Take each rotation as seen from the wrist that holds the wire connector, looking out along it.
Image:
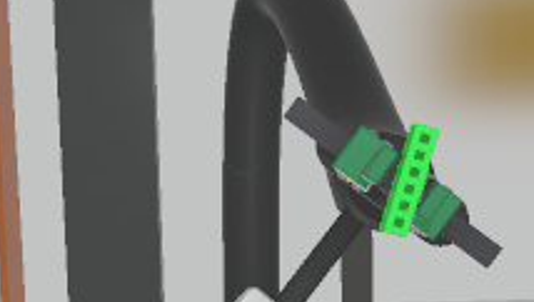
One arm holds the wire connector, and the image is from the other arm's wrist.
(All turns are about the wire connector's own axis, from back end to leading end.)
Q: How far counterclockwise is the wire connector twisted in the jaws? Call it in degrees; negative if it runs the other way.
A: -20
